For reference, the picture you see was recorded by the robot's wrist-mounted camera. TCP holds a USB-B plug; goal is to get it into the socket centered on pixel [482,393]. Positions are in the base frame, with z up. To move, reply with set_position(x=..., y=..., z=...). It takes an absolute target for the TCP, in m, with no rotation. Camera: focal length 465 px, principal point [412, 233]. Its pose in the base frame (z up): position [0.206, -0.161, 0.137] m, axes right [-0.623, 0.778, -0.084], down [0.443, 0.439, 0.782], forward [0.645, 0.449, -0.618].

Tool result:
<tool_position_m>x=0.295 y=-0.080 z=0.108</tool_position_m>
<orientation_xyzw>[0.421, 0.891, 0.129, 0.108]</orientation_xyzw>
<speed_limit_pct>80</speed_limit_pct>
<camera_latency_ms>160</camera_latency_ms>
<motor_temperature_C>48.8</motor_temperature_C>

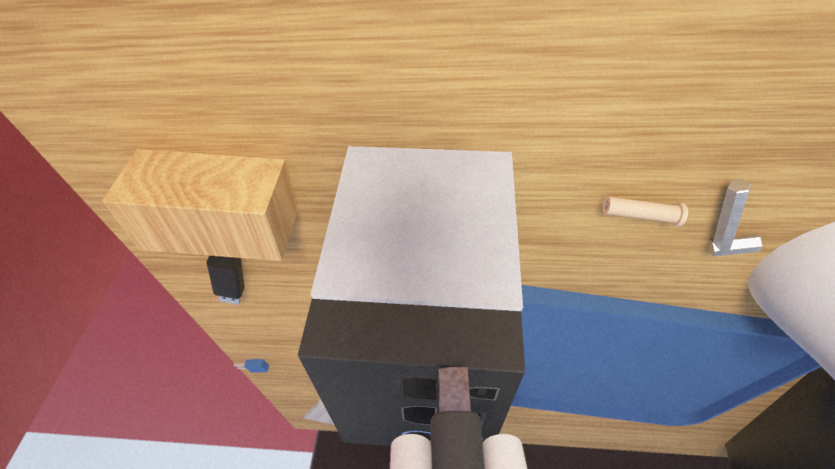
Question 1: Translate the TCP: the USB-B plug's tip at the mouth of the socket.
set_position(x=0.303, y=-0.061, z=0.106)
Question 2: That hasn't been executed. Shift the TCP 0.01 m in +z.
set_position(x=0.295, y=-0.080, z=0.118)
